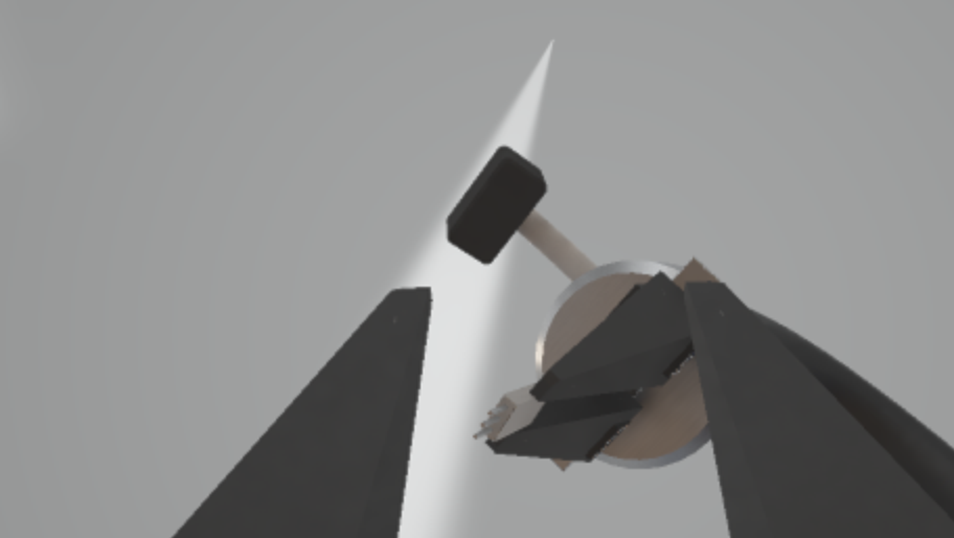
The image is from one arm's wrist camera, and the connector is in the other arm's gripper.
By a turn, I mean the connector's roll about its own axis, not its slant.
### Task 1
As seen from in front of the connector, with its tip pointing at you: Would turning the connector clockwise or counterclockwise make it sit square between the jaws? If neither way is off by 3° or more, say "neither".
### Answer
clockwise
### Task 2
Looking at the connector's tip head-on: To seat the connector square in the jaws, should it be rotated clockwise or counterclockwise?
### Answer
clockwise
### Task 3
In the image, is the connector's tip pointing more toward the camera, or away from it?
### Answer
toward
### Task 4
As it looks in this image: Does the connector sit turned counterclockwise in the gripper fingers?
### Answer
yes
